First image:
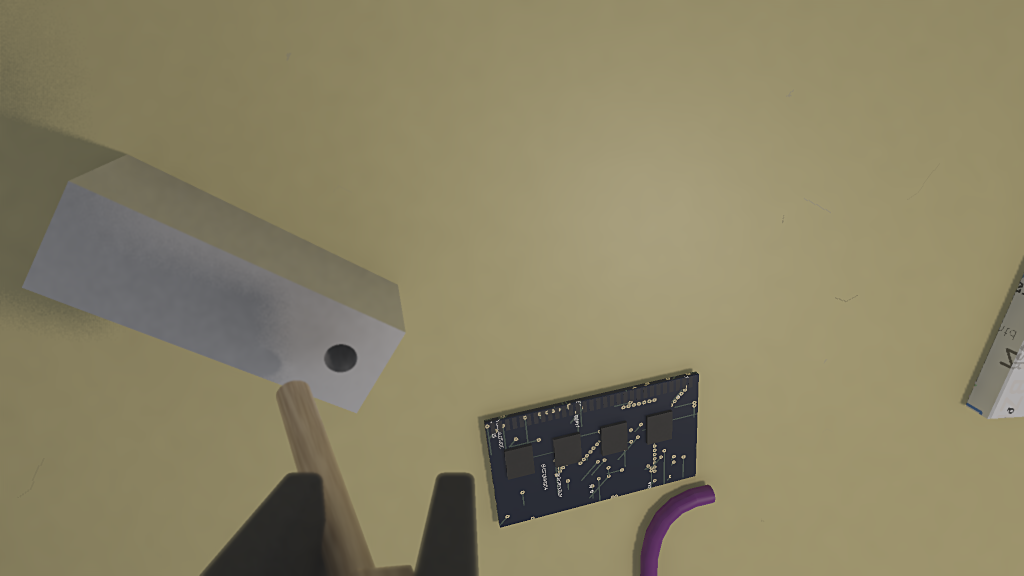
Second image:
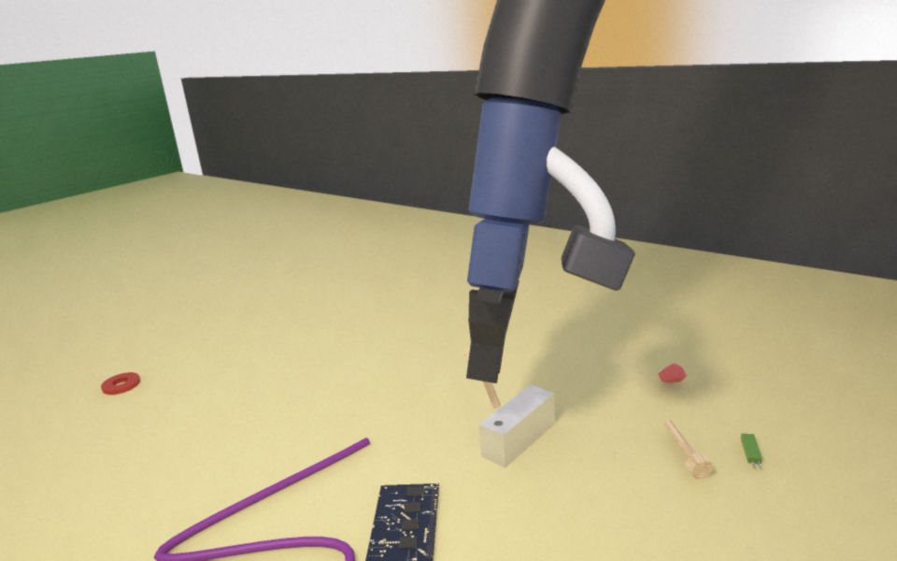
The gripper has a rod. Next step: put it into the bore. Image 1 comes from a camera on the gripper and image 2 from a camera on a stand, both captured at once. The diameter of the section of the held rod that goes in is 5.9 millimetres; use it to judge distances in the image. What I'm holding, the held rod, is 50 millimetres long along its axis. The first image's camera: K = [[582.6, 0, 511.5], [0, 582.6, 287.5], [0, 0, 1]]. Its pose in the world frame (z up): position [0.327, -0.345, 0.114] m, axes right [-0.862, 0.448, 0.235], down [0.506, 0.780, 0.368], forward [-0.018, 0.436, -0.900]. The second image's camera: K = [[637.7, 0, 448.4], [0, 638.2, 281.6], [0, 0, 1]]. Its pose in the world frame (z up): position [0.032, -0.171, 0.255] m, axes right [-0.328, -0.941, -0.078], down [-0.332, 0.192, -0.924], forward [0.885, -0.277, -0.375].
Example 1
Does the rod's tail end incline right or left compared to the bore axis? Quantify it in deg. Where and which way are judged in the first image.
right, 17.5°

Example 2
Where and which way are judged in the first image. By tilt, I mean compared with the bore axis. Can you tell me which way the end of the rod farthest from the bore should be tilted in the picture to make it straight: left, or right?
Left

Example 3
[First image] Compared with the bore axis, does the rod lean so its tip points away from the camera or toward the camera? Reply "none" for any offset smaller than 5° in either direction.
toward

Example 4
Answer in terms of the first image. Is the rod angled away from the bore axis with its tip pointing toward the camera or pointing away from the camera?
toward

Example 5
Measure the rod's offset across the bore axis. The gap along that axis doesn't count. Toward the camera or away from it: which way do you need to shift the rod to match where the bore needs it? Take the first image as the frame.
Toward

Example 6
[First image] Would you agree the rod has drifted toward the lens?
No

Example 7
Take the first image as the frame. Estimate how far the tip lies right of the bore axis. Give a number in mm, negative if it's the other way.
-7.6

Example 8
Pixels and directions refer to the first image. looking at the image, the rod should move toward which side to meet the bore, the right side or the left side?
the right side
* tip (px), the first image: (293, 393)
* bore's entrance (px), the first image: (340, 358)
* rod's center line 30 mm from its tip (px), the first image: (337, 527)
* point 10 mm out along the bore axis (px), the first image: (339, 385)
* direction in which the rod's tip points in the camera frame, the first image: [-0.48, -0.50, 0.72]
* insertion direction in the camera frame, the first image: [-0.23, -0.37, 0.90]
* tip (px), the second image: (496, 405)
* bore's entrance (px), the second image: (498, 423)
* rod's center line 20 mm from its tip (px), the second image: (488, 384)
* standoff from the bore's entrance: 8.6 mm
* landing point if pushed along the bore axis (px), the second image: (497, 416)
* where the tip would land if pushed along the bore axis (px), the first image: (297, 369)

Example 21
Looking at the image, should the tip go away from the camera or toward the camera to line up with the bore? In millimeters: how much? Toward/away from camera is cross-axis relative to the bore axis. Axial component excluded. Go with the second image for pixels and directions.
toward, 8.2 mm
